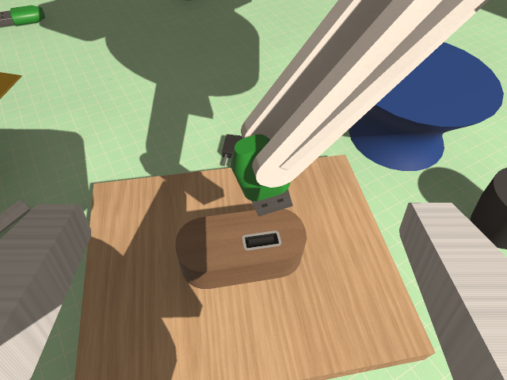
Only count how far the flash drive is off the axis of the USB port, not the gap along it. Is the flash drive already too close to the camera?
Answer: No
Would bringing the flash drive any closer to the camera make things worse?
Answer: No
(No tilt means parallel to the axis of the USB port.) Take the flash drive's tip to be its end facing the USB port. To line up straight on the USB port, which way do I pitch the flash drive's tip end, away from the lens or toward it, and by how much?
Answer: Toward the lens, 6°
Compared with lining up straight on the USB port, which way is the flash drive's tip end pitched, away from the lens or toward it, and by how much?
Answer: Away from the lens, 6°
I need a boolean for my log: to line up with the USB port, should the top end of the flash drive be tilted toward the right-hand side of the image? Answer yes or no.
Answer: yes
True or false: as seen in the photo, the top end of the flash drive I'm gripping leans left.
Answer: True
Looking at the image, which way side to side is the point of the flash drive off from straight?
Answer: Right
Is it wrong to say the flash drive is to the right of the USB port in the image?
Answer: No
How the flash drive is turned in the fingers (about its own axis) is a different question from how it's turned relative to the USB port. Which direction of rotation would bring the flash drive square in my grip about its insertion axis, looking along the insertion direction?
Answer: Counterclockwise
